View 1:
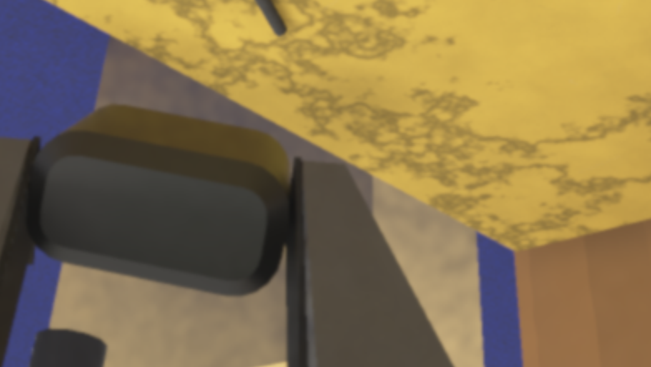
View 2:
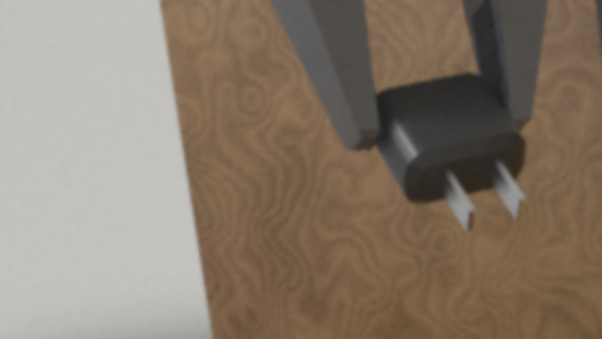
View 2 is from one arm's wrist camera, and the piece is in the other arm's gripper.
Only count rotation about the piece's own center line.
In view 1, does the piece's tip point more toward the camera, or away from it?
Away
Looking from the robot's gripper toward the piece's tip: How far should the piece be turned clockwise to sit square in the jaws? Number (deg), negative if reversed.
-5.6
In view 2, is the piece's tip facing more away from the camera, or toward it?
Toward
